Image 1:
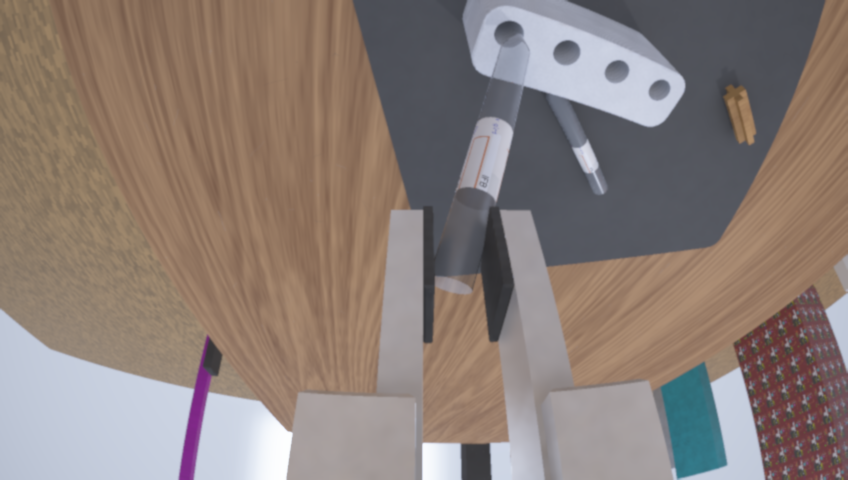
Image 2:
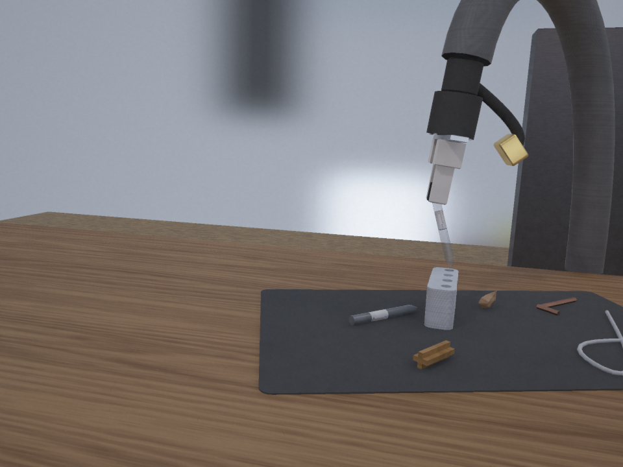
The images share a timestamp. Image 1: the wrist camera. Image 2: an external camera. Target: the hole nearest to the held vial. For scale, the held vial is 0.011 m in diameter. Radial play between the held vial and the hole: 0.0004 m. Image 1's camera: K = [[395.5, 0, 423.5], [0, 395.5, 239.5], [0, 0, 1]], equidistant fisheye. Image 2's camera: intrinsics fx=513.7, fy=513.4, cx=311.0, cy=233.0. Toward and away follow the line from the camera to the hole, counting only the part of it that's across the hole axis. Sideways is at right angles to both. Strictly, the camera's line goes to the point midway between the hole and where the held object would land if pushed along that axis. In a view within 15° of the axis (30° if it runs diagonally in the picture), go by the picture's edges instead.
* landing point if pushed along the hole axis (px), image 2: [450, 270]
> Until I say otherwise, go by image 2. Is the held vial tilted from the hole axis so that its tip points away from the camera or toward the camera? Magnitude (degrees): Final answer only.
toward, 14°
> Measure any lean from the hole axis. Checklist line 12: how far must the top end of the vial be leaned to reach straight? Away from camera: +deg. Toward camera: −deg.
-14°
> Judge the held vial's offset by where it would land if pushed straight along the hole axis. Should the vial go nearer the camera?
No
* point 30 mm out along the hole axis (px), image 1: [525, 69]
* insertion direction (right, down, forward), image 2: [-0.03, 0.98, 0.19]
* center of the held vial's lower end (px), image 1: [518, 36]
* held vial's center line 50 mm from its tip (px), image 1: [493, 132]
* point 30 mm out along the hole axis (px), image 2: [451, 247]
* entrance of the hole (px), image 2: [449, 270]
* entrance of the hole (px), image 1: [509, 34]
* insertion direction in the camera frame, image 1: [0.00, -0.79, 0.61]
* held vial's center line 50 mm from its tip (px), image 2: [442, 228]
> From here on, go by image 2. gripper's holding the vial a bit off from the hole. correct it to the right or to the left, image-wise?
to the left
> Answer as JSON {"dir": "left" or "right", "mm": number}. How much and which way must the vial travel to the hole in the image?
{"dir": "left", "mm": 2}
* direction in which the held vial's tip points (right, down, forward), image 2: [0.19, 0.97, -0.13]
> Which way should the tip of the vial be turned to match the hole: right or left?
Left
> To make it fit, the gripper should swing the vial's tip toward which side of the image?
Left
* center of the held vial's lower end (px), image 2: [451, 267]
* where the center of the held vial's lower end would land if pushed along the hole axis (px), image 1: [516, 31]
